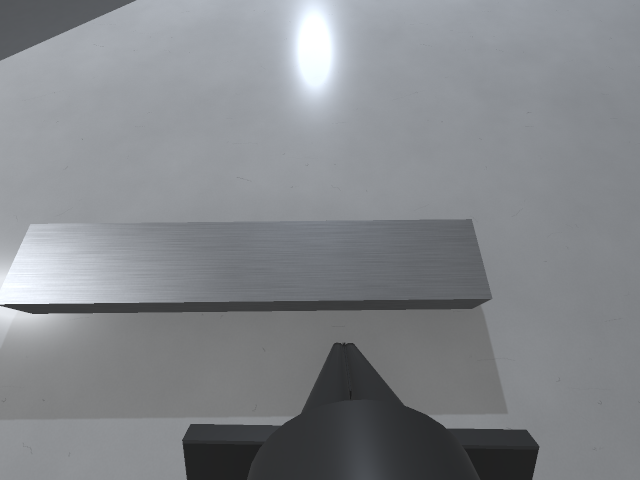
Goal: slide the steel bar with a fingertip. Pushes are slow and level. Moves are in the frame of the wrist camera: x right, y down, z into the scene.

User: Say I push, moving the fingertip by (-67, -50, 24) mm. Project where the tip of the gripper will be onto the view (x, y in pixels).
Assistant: (214, 238)

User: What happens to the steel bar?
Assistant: It slides along with almost no turn.

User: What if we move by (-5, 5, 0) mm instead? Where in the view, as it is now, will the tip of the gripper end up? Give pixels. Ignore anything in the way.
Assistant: (333, 359)
